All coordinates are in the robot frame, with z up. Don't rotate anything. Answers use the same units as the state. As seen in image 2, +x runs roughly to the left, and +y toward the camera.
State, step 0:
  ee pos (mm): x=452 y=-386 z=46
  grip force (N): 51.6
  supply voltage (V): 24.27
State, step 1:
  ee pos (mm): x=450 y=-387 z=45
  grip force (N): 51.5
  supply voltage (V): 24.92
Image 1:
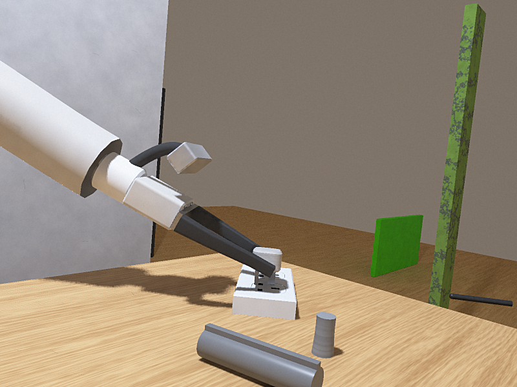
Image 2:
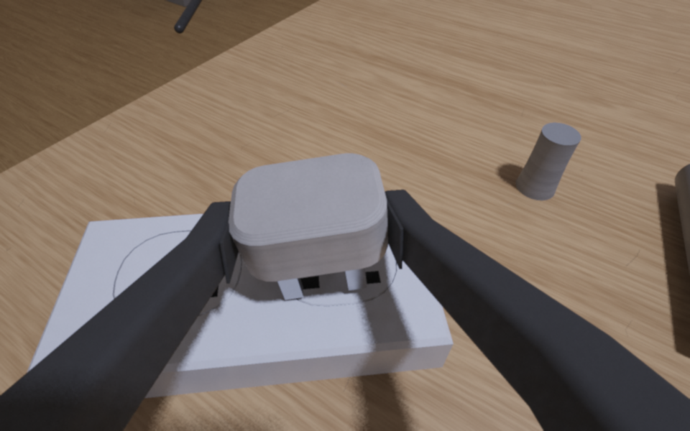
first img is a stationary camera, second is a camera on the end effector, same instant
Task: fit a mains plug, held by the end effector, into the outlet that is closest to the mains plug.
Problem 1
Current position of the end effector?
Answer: x=450 y=-387 z=45
